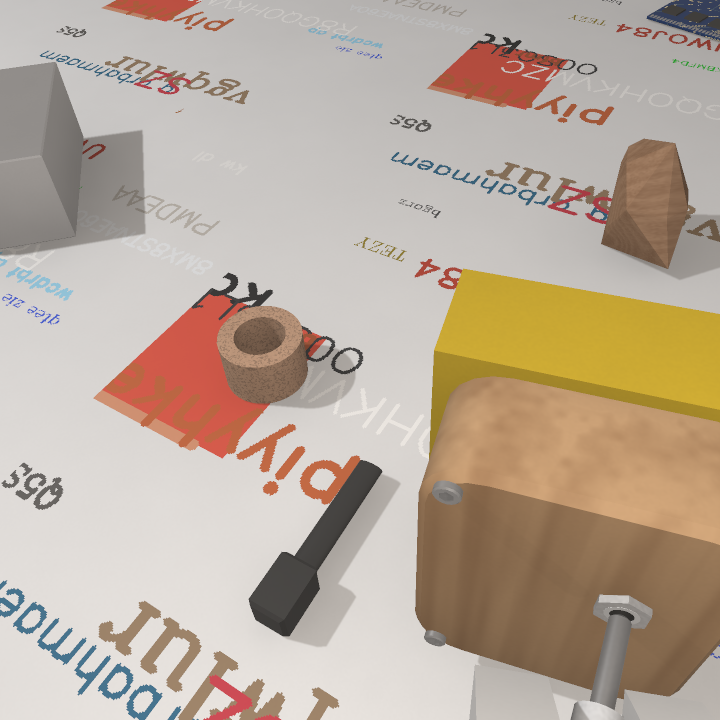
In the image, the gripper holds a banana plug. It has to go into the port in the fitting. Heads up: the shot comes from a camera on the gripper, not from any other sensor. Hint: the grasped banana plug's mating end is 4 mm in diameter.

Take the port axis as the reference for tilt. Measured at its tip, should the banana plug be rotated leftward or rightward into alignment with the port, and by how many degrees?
Leftward, 6°
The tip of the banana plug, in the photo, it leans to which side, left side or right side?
right
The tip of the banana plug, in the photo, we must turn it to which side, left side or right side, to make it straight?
left
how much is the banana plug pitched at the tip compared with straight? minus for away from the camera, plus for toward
-4°
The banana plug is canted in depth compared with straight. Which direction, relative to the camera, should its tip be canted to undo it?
Toward the camera
